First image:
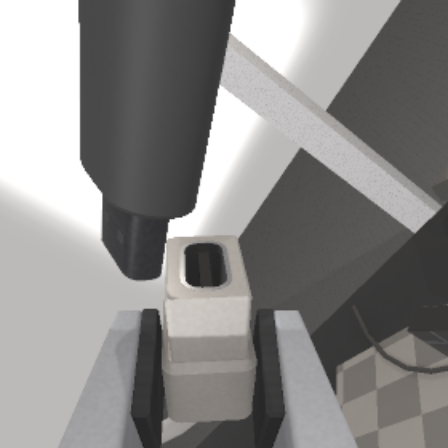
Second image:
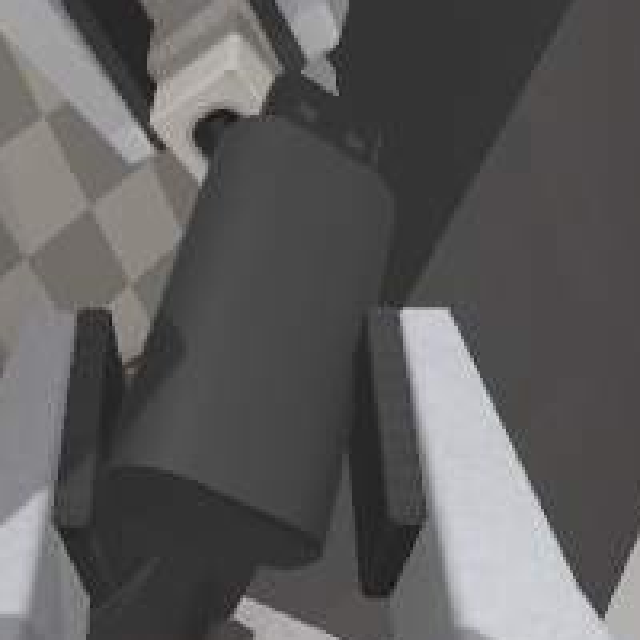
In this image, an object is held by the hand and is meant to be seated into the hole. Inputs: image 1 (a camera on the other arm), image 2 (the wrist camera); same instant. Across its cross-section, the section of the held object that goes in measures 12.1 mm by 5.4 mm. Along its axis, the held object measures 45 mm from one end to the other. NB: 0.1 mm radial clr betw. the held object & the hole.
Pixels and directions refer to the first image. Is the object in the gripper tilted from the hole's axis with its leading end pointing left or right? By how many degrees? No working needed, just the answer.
left, 13°

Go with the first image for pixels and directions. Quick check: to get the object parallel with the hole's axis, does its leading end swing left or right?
right

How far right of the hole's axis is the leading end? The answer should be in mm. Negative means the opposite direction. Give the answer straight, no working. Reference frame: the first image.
-10.3

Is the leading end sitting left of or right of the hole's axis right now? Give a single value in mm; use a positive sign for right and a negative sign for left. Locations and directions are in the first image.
-10.3

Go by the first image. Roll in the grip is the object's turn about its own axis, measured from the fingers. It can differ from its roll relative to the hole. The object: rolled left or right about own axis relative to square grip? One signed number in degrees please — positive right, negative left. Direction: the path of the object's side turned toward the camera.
-27

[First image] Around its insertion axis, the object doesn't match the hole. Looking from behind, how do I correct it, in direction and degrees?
Clockwise by 25°

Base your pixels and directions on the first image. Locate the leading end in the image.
[130, 256]

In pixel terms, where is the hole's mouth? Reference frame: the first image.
[204, 263]

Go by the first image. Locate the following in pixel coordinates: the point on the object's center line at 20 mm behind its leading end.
[145, 79]

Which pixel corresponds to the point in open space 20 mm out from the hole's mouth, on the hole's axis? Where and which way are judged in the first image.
[201, 89]

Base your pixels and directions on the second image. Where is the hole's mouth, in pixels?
[241, 160]

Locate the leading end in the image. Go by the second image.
[324, 115]

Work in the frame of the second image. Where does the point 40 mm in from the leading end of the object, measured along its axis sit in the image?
[225, 467]

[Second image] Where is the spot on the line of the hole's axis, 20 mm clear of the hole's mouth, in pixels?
[231, 290]

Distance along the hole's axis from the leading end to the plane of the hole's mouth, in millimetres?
1.6 mm

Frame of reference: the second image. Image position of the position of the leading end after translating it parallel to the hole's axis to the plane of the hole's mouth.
[324, 106]

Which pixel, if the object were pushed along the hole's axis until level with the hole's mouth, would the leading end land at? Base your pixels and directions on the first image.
[132, 267]

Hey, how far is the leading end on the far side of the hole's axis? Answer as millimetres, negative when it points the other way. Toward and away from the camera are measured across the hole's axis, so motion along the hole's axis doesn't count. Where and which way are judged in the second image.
-6.0

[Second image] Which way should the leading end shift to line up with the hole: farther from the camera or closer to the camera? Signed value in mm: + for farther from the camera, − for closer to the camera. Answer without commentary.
+6.0
